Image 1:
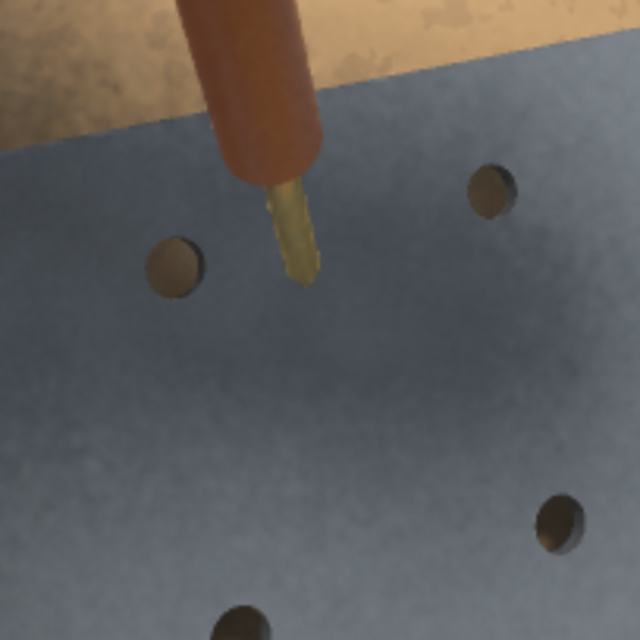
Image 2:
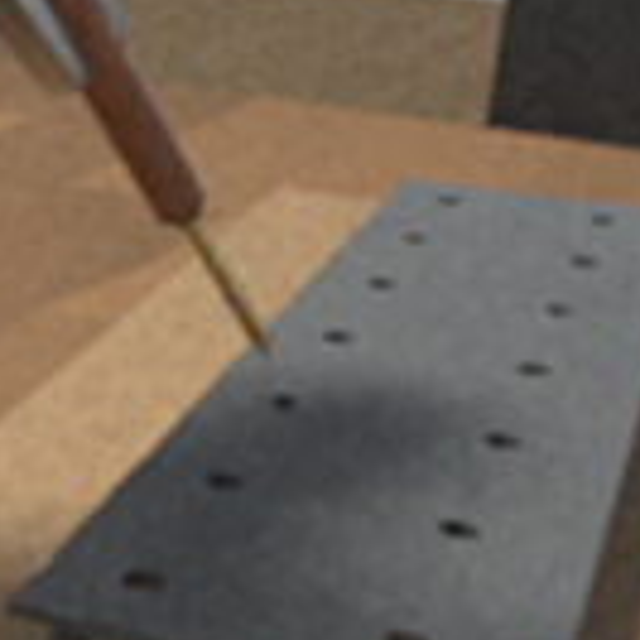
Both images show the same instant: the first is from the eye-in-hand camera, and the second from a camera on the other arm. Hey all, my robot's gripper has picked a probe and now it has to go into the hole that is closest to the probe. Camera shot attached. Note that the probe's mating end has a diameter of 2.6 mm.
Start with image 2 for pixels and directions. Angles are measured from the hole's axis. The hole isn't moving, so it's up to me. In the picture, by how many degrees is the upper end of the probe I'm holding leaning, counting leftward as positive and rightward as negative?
31°
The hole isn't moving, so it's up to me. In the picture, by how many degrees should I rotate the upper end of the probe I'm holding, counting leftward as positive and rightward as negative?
-31°
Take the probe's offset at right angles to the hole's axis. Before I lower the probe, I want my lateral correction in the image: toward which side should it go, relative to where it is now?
The left.
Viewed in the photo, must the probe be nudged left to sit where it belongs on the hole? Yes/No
Yes
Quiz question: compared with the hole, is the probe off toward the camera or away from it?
Away from it
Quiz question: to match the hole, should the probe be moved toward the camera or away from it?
Toward it
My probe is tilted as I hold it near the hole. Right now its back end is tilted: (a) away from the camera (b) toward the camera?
b
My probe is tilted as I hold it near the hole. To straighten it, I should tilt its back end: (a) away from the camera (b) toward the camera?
a
